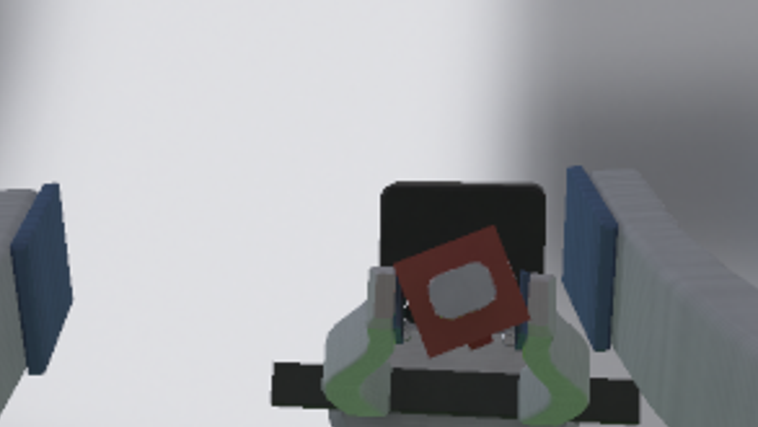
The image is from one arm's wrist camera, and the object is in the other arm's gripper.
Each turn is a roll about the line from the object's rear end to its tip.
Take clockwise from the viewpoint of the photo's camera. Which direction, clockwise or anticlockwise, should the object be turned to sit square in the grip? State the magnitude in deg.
24° clockwise
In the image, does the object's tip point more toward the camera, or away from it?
toward
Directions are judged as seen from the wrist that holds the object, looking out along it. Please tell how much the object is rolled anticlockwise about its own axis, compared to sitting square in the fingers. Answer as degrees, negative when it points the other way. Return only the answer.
-24
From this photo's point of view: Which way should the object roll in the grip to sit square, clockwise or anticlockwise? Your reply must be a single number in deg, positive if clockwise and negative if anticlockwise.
24
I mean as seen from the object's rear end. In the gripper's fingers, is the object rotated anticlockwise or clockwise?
clockwise
